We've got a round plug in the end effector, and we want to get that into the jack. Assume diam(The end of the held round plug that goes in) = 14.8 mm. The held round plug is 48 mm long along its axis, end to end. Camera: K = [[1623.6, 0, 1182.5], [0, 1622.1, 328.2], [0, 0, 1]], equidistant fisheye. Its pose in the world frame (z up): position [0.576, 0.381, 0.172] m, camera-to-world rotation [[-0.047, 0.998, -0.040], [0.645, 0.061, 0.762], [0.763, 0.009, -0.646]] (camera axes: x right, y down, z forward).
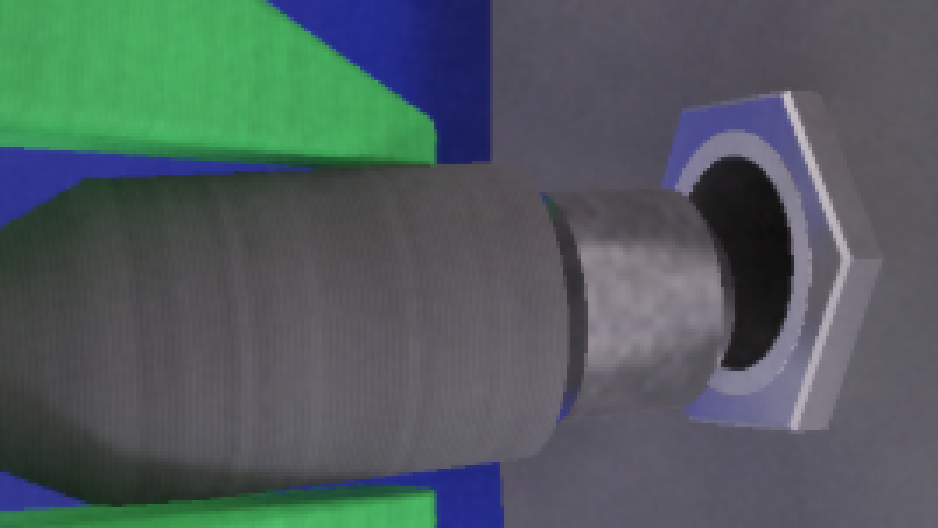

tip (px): (696, 295)
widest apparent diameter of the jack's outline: 214 px
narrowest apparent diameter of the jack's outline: 118 px
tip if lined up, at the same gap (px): (660, 264)
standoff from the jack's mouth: 6.1 mm
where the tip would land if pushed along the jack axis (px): (768, 293)
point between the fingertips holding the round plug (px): (407, 328)
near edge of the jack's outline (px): (794, 260)

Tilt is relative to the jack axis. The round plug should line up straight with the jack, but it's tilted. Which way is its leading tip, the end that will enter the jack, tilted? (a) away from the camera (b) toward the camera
b

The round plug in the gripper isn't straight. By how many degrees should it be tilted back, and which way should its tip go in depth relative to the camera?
3°, tip away from the camera

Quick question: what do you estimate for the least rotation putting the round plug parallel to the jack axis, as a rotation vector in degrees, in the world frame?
[-3, 0, -2]
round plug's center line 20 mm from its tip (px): (420, 317)

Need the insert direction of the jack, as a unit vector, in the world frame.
[-0.10, 0.99, 0.00]

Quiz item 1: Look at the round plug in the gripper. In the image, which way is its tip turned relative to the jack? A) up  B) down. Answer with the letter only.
A

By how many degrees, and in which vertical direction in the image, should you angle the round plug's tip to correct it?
2° down
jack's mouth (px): (731, 263)

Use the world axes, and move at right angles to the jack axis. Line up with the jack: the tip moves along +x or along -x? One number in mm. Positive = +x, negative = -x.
-2.2
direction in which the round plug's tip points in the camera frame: [0.69, -0.08, 0.72]

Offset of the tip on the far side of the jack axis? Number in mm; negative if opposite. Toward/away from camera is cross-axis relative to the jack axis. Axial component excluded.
-4.6

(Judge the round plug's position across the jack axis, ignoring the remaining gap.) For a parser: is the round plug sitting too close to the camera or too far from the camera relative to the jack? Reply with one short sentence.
It is too close to the camera.
